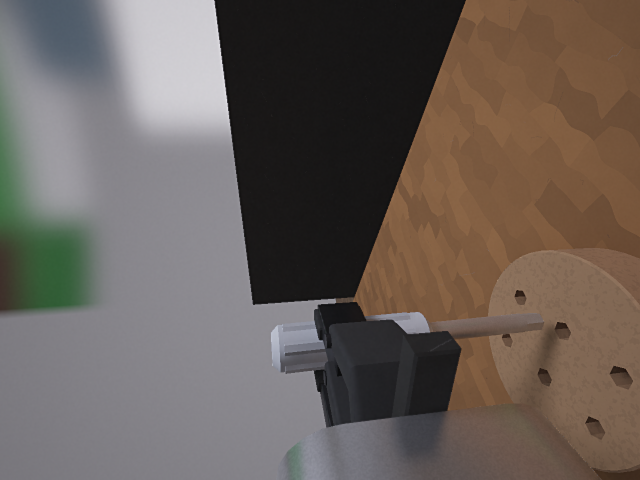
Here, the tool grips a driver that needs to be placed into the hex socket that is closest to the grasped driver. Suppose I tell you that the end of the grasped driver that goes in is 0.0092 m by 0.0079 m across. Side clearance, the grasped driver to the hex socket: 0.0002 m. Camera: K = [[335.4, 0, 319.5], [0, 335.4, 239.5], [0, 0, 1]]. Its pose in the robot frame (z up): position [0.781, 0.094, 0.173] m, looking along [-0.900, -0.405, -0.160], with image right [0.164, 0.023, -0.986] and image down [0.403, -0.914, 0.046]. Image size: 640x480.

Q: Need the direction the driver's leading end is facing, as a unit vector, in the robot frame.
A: [-0.01, 0.00, -1.00]

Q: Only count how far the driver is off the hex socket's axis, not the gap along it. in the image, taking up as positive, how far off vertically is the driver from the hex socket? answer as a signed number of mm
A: +6 mm

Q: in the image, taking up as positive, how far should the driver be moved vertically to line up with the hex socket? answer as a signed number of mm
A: -6 mm

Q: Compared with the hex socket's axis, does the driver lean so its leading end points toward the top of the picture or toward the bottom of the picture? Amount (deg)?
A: 1° up

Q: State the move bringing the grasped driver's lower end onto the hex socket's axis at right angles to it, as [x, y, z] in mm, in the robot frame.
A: [5.4, -3.1, 0.0]

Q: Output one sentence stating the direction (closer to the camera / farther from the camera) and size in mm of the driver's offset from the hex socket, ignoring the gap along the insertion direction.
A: The driver is 2 mm farther from the camera.

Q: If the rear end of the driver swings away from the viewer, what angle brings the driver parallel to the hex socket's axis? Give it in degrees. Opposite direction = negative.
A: 1

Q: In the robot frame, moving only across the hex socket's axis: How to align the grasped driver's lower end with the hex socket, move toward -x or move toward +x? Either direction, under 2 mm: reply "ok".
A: +x

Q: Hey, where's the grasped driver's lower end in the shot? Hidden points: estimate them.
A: x=538, y=320

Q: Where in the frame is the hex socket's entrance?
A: x=562, y=331

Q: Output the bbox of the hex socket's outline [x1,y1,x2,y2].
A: [554, 322, 570, 340]

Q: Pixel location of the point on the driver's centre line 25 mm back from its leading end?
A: x=493, y=325

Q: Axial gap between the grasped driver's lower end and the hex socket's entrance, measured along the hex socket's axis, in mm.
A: 10 mm

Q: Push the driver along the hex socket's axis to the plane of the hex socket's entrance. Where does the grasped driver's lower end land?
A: x=555, y=319

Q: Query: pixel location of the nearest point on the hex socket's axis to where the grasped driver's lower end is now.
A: x=544, y=332

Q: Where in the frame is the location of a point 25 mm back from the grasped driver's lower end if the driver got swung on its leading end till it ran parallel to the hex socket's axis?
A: x=493, y=325

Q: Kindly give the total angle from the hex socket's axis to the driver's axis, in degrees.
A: 1
